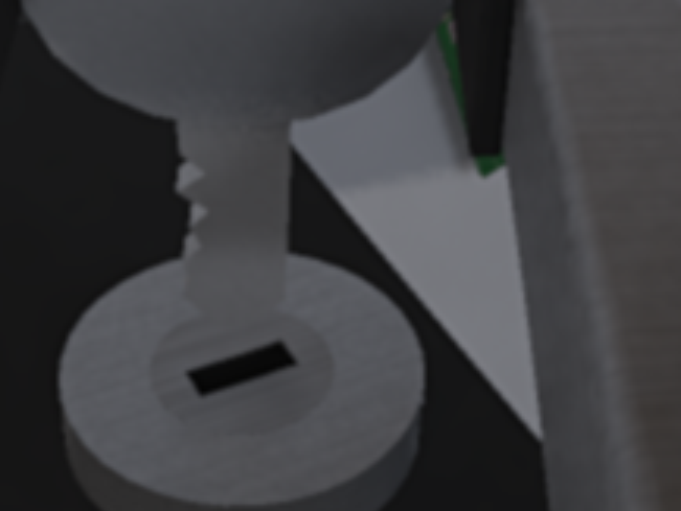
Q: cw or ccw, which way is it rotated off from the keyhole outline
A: cw
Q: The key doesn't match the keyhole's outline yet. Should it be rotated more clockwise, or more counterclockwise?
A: It should be rotated more counterclockwise.
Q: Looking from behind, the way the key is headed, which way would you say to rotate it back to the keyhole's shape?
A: Counterclockwise.
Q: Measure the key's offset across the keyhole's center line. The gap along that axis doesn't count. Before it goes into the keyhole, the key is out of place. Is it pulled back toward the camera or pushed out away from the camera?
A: Pushed out
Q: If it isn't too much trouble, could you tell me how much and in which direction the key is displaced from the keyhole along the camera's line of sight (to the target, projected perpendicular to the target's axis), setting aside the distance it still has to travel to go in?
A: 2 mm away from the camera
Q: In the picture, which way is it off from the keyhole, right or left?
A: left
